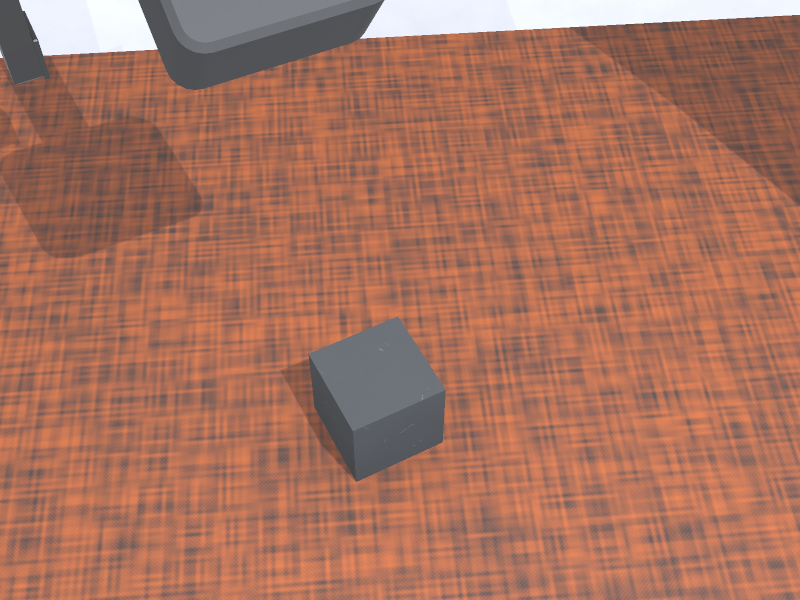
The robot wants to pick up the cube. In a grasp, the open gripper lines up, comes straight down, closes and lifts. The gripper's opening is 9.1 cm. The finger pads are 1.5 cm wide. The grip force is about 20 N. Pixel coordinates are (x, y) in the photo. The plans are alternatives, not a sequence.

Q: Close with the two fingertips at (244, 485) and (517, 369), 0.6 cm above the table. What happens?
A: It's held firmly, and lifts cleanly.

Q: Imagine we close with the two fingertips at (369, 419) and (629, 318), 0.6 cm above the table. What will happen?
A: A finger hits the cube on the way in.

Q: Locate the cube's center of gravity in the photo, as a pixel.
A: (377, 399)

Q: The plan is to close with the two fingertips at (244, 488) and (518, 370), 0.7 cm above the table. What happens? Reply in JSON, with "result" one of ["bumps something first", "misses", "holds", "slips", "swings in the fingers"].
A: {"result": "holds"}

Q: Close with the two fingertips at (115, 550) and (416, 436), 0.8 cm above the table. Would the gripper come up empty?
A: Yes

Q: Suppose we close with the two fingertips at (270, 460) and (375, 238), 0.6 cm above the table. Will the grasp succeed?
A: No.

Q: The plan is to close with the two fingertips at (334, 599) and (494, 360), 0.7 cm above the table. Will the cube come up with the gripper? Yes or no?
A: No

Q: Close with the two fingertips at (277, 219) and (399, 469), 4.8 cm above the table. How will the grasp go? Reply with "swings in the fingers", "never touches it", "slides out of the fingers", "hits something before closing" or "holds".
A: never touches it
